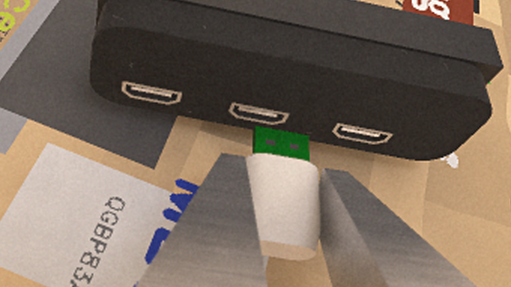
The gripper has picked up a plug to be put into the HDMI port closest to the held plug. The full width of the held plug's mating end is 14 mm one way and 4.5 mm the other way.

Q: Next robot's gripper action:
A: Move the plug 6 mm to the left and 7 mm away from the viewer. Then guide it straight in.
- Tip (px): (279, 134)
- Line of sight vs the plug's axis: 58°
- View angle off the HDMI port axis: 56°
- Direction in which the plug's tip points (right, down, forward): [0.08, -0.74, 0.67]
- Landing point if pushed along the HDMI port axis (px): (279, 102)
